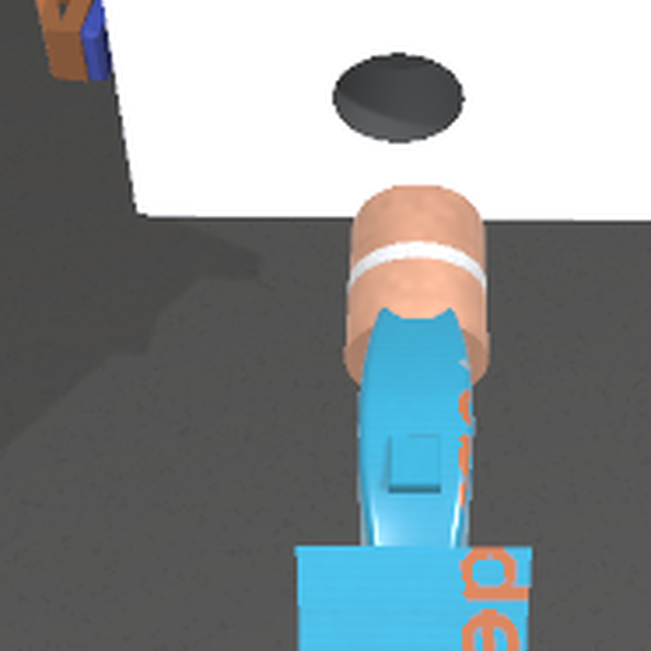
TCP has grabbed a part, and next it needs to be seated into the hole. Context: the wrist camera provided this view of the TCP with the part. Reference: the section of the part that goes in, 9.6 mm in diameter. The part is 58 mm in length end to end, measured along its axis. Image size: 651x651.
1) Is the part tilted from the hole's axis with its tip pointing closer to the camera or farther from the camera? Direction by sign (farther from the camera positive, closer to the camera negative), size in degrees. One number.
0

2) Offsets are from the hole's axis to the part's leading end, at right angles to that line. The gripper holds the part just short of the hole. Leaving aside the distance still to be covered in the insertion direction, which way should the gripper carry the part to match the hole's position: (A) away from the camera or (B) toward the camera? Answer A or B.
B

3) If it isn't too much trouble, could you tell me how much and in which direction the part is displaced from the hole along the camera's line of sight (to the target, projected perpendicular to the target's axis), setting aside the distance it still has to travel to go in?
1 mm away from the camera

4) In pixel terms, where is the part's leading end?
[418, 223]

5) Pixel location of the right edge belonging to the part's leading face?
[480, 224]

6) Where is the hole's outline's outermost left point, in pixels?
[332, 98]

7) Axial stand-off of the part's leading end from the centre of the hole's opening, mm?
11 mm

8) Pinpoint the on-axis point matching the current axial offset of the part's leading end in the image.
[395, 216]

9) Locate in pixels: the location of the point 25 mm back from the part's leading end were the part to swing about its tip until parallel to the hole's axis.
[413, 583]

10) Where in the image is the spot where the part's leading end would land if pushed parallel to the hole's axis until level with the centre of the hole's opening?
[419, 106]
